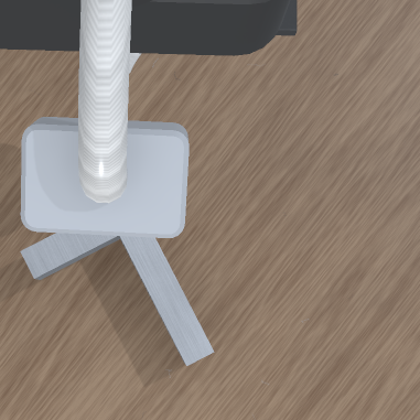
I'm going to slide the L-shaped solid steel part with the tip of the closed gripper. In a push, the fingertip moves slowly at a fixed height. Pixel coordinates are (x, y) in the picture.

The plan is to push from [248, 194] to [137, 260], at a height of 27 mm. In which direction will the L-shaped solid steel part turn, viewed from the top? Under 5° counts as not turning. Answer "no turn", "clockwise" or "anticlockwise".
no turn
